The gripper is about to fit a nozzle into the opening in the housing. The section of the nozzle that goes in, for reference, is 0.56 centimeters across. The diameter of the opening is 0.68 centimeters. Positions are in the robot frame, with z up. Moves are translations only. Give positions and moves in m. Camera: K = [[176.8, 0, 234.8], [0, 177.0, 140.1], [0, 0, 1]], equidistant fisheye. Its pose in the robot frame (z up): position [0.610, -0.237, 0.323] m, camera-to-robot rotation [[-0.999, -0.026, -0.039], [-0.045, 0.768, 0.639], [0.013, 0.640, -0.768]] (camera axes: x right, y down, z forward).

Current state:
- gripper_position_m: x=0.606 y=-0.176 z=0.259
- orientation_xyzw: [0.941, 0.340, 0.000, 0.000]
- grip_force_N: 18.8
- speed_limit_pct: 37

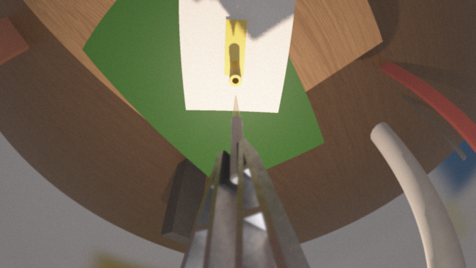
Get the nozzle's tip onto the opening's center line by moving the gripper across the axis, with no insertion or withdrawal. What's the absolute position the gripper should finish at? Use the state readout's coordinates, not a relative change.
x=0.606 y=-0.176 z=0.259
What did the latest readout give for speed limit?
37%
